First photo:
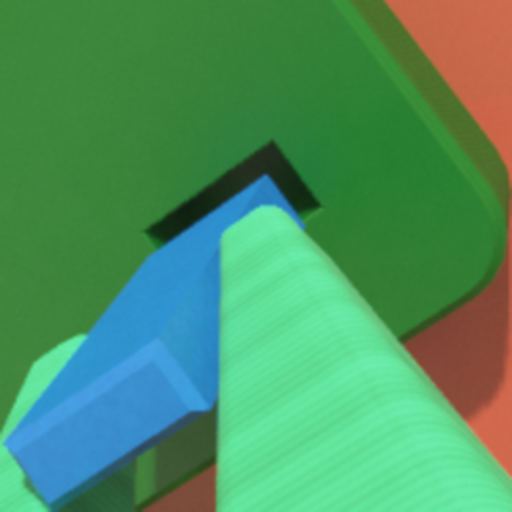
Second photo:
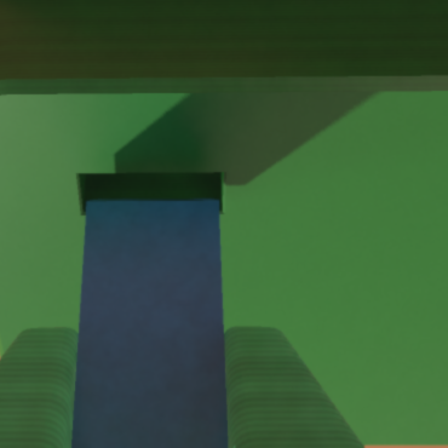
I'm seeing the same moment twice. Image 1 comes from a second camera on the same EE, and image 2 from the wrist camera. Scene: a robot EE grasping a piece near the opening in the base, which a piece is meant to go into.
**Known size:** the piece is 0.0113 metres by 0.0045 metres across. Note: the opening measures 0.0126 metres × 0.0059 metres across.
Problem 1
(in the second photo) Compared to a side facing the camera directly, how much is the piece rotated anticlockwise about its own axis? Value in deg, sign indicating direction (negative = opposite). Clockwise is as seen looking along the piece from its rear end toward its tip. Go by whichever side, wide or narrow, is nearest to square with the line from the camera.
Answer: +1.7
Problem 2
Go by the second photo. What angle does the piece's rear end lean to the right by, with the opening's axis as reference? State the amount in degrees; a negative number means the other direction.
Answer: 0.0
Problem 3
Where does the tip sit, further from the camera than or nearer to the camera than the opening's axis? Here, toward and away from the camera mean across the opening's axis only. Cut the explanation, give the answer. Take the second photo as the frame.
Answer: nearer
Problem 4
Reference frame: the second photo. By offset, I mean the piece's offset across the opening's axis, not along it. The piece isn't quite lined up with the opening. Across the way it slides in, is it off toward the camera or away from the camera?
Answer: toward
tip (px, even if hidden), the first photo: (227,238)
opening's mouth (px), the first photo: (230,220)
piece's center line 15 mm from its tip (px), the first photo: (173,321)
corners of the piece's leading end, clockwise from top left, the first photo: (163,256), (267,184), (294,220), (189,292)
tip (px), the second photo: (153,210)
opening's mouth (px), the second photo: (151,194)
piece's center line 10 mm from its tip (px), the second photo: (152,314)
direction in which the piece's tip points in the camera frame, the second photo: [0.01, -0.69, 0.72]
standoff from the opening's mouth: 2.1 mm
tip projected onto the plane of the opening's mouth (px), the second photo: (153,189)
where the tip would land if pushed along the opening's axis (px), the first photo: (234,229)
